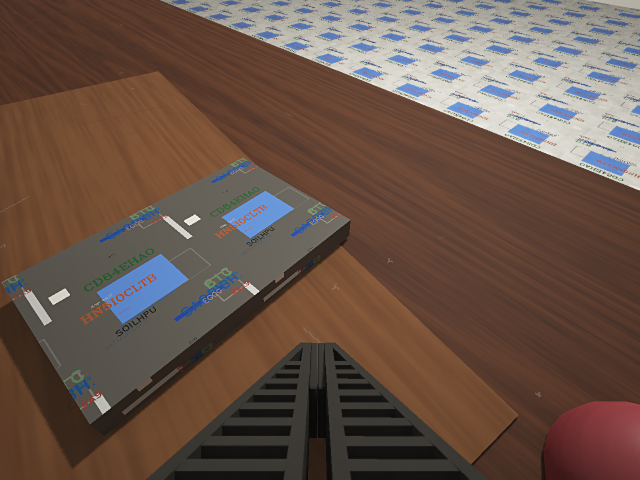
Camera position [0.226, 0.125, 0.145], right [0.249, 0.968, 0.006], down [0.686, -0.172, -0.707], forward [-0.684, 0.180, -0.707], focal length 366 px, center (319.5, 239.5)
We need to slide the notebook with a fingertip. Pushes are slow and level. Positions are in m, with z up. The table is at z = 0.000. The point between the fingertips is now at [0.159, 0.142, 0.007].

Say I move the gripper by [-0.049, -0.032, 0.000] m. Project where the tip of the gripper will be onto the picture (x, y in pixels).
[226, 283]

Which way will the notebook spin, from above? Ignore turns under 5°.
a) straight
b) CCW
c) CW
a
